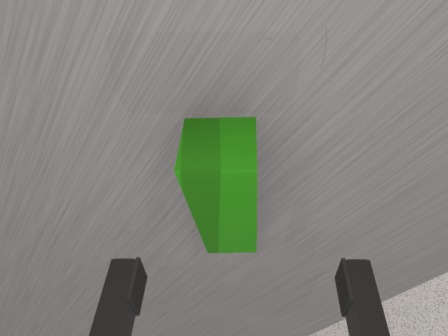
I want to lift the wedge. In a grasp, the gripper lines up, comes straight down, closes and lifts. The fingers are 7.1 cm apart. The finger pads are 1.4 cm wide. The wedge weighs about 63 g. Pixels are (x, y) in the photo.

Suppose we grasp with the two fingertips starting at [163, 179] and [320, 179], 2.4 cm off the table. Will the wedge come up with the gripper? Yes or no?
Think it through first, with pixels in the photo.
Way in: clear.
The fingers overlap it by 0.8 cm from their tips.
Width at the pads: 3.3 cm
Once gripped, the pads press on it head-on.
Weight: about 63 g
Center of mass: [224, 193], 2.4 cm horizontally from the middle of where it's gripped
The pads can hold that.
Answer: Yes
